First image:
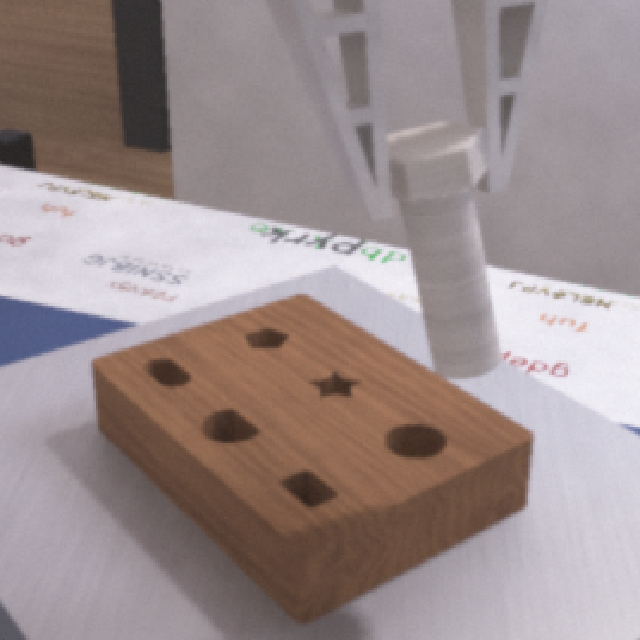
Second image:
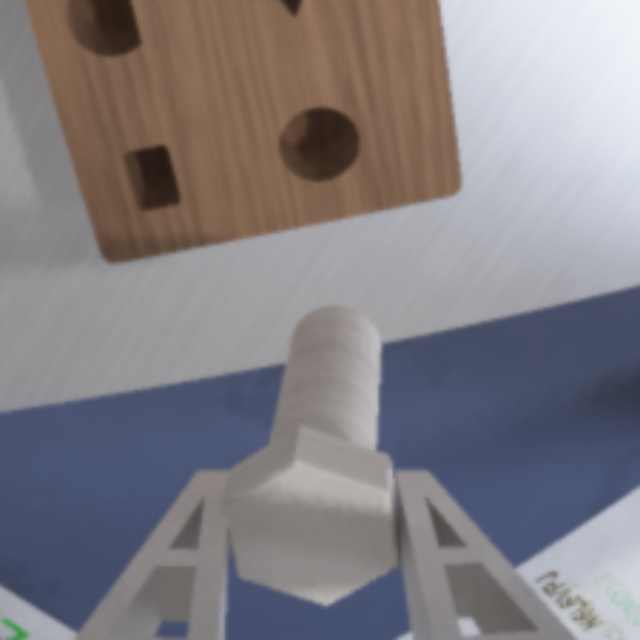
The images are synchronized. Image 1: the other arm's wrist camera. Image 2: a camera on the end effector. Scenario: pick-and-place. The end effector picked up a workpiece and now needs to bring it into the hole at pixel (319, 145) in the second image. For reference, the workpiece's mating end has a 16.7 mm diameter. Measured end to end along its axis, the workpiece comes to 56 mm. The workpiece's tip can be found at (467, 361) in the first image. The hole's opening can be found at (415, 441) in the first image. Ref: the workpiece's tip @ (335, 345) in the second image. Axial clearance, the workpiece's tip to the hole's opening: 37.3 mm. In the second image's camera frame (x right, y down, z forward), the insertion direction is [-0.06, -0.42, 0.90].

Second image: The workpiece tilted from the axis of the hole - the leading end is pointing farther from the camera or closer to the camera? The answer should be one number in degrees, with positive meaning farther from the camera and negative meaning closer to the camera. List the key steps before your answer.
Leading end at (335, 345)
50 mm back along its center line: (314, 512)
If it were straight, that would be at (375, 542)
The difference has a component of 36.9 px closer to the camera
At about 4.59 px/mm, that's 36.9 / 4.59 = 8.0 mm
Its tail end leans asin(8.0 / 50) = 9° that way, so its leading end points farther from the camera
=> 9

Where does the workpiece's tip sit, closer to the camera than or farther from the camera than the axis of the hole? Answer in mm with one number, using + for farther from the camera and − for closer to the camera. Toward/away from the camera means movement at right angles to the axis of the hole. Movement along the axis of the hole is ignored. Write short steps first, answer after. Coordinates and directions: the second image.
The second image: leading end at (335, 345), hole at (319, 145)
The first image: leading end at (467, 361), hole at (415, 441)
Let g be the gap along the axis, d the offset away from the second image's camera, and s the offset to the right in the second image
s ≈ -5.6 mm
In the second image it looks 36.9 mm out along the axis: 0.44 g + 0.9 d + 0.03 s = 36.9
In the first image it looks 19.5 mm out along the axis: 0.83 g - 0.41 d + 0.38 s = 19.5
Solving: g = 37.4 mm, d = 22.9 mm
=> 22.9

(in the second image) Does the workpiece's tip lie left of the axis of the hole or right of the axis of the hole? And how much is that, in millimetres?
Left, 5.6 mm

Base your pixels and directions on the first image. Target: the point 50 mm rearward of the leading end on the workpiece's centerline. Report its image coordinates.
(429, 166)

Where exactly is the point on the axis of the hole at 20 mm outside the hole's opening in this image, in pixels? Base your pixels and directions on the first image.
(417, 377)

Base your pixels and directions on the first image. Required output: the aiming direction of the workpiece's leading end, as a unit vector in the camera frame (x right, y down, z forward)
[0.19, 0.89, 0.41]

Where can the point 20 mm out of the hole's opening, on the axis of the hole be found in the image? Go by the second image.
(331, 189)

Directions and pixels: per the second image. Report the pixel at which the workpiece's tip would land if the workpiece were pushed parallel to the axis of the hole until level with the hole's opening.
(315, 244)

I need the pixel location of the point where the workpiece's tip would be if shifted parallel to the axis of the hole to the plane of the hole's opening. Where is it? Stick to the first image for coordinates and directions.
(459, 488)
